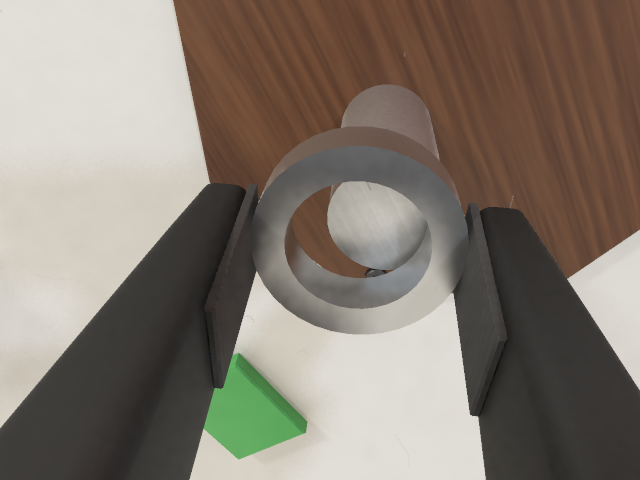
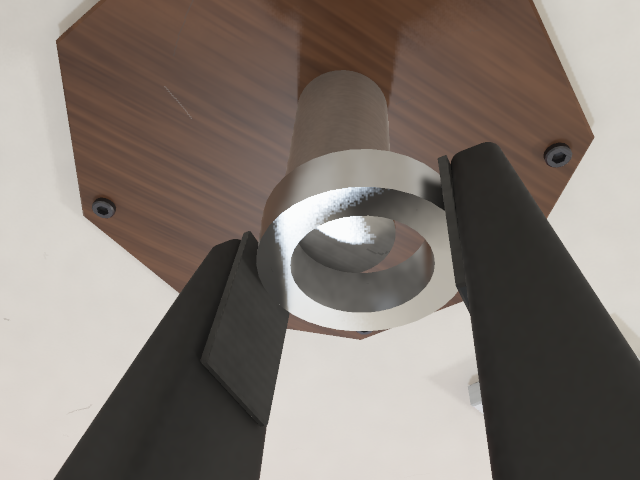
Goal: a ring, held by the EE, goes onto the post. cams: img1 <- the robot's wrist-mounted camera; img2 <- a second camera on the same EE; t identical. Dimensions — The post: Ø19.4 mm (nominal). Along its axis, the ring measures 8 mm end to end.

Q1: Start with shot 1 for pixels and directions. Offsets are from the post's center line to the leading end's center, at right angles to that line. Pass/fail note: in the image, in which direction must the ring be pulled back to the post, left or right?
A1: Right

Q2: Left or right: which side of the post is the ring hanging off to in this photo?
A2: left

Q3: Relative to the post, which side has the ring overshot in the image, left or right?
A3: Left

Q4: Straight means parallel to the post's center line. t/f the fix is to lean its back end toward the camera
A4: false
